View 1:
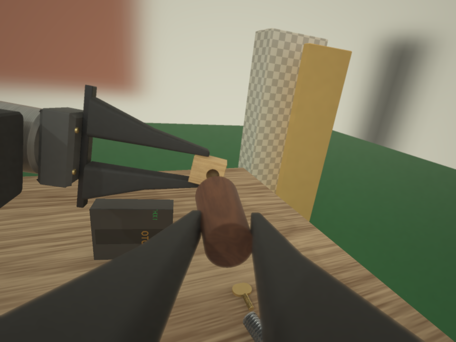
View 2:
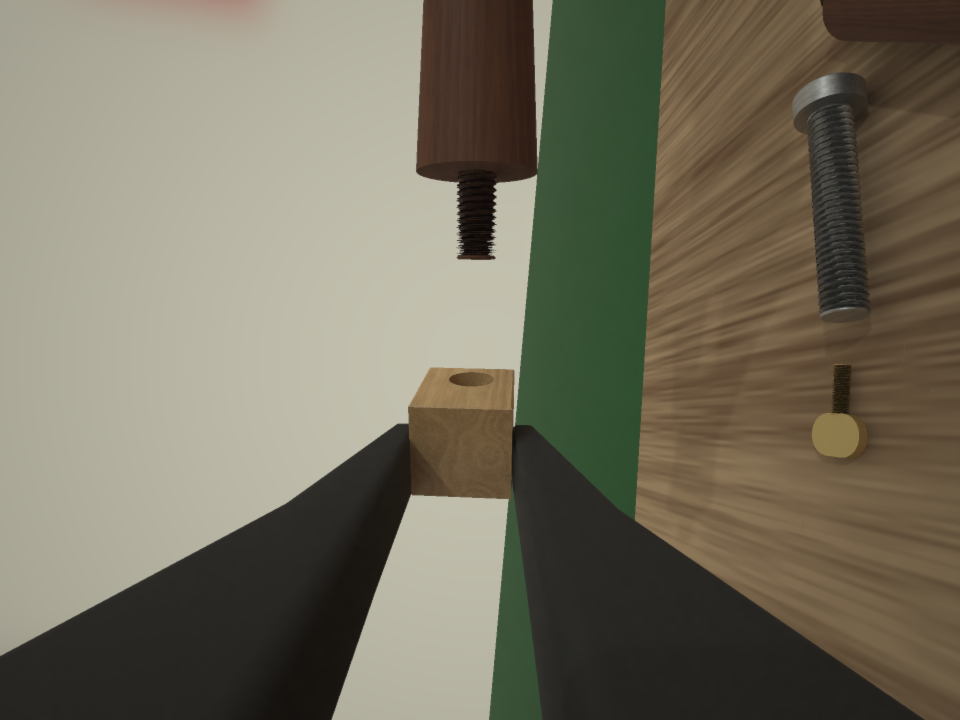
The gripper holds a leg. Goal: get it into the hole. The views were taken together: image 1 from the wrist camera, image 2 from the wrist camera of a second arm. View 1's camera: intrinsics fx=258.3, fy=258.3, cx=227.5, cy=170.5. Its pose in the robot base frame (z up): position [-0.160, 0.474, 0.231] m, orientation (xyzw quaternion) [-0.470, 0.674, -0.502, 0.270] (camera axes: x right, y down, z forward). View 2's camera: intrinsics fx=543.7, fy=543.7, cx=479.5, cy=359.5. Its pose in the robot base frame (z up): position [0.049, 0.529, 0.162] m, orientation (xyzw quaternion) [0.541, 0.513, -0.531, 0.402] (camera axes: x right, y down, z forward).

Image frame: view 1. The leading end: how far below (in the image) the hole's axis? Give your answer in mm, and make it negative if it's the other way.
1.7
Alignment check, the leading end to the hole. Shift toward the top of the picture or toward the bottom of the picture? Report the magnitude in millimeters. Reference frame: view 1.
Up, 1.7 mm
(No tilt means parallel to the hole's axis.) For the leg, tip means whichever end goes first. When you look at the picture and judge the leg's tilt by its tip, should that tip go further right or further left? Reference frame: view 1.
The tip should go further right.
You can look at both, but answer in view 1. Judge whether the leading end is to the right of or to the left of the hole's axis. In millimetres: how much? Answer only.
Right, 2.8 mm
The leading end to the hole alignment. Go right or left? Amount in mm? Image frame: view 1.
Left, 2.8 mm
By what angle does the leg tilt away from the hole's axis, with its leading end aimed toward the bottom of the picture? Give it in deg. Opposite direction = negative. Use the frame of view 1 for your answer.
-2
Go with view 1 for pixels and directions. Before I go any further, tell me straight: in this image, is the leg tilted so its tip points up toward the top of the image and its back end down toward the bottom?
Yes
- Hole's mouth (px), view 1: (212, 175)
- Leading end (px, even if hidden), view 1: (214, 187)
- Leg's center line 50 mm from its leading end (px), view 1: (221, 214)
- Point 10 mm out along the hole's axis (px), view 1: (212, 178)
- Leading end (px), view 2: (476, 259)
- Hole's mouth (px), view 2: (471, 379)
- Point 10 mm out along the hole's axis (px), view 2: (471, 341)
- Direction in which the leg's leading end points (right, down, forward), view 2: [-0.01, 0.99, 0.16]
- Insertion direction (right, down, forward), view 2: [0.00, 0.96, 0.28]
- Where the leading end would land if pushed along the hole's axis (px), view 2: (476, 375)
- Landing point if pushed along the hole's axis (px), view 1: (216, 177)
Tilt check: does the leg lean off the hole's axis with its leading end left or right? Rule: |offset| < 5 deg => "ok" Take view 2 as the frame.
ok
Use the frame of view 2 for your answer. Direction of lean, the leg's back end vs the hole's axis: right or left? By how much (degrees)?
0 deg
